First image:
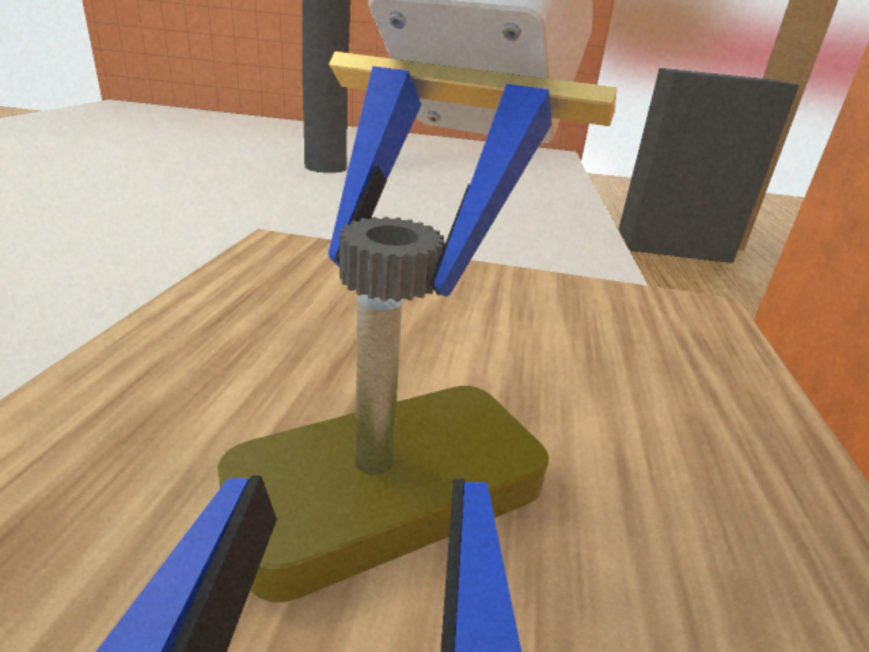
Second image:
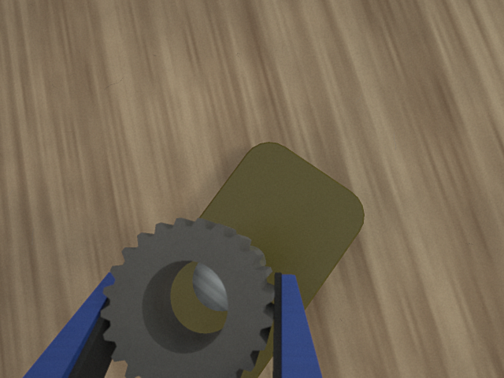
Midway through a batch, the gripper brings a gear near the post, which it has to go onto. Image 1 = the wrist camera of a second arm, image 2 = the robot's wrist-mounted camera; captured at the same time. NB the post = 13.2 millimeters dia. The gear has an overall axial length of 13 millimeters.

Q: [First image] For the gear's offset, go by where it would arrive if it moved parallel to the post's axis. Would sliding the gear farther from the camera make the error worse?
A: Yes
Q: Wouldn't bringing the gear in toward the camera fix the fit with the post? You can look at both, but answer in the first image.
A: Yes
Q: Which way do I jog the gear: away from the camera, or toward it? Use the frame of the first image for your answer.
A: toward
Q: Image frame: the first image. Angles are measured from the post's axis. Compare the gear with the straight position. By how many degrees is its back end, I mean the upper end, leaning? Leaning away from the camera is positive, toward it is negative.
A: -2°
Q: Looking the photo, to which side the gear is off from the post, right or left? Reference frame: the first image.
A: Right
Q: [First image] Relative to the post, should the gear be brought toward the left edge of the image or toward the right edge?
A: It should be brought toward the left edge.
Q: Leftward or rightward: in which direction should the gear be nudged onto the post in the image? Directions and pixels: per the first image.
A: Leftward
